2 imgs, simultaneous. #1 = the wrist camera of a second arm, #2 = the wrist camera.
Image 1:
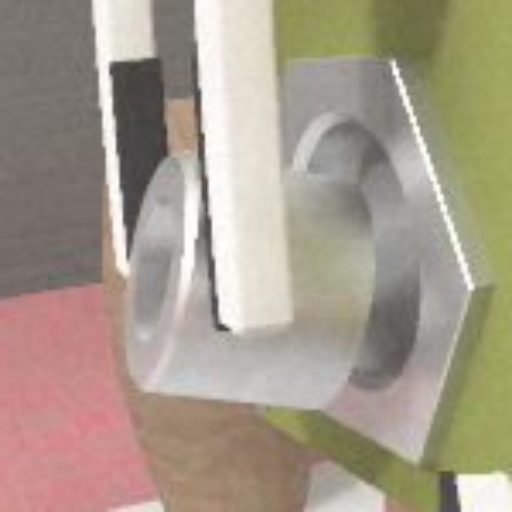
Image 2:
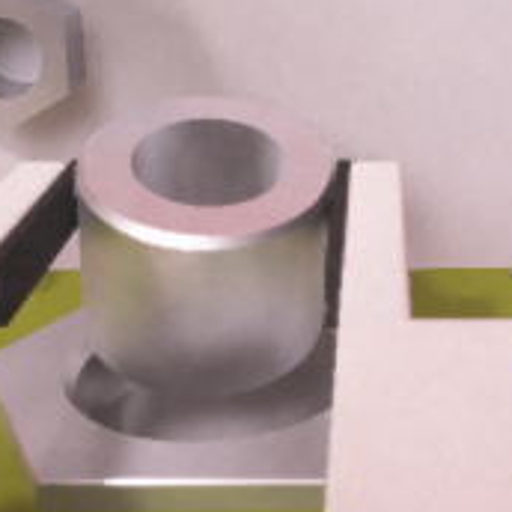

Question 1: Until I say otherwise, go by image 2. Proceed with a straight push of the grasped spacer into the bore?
No. Swing the grasped spacer's rear end 3.0° left and 17.5° farther from the camera, pivoting on its leading end. Move the grasped spacer 6 mm closer to the camera. Then slide it straight in.
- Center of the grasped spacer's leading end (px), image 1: (324, 294)
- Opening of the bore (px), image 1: (347, 252)
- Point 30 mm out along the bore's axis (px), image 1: (186, 280)
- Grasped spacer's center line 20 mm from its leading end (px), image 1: (213, 277)
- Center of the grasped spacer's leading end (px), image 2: (205, 308)
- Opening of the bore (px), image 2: (217, 358)
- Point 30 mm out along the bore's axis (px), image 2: (209, 186)
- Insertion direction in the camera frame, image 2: [0.00, 0.96, 0.27]
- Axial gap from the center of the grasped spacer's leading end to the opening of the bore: 6 mm
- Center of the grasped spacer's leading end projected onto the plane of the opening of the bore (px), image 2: (207, 341)
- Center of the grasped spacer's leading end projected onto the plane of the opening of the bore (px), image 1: (356, 288)
